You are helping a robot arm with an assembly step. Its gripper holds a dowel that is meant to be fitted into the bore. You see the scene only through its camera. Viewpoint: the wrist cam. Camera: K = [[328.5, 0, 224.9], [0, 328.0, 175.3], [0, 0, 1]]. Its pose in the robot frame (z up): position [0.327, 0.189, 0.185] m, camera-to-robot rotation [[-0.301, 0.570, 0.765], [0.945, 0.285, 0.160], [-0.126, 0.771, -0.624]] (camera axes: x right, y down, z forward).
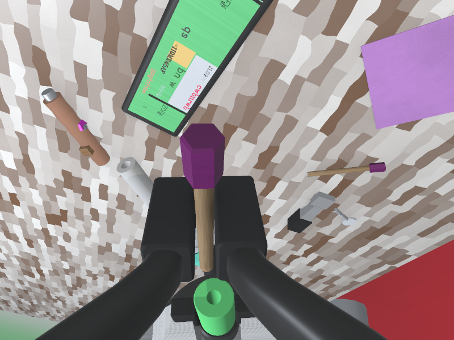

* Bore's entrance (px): (213, 297)
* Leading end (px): (206, 265)
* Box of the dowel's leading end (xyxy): [199, 258, 213, 271]
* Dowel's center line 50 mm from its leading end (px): (203, 169)
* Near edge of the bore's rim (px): (215, 304)
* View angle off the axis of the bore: 19°
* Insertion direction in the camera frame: [0.04, 0.63, 0.78]
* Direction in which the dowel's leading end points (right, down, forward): [-0.04, 0.58, 0.81]
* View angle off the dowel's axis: 20°
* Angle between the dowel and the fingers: 71°
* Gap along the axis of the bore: 33.6 mm
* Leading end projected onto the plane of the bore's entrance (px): (213, 301)

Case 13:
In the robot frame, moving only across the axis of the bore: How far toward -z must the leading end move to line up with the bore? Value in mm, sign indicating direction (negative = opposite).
+1.5

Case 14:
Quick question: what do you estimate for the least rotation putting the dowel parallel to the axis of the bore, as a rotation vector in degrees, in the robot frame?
[1, -3, 5]

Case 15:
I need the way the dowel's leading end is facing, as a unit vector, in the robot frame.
[0.96, 0.26, -0.05]

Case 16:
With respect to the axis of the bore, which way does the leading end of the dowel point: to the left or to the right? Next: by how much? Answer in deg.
Left, 4°

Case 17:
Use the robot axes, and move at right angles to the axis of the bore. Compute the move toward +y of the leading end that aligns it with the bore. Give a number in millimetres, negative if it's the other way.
-0.3

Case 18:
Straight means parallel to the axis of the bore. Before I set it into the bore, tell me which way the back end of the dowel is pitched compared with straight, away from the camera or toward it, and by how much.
Toward the camera by 4°

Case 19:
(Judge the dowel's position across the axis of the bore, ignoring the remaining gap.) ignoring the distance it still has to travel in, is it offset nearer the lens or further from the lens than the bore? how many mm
nearer the lens, 1.5 mm

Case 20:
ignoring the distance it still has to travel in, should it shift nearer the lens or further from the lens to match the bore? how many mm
further from the lens, 1.5 mm
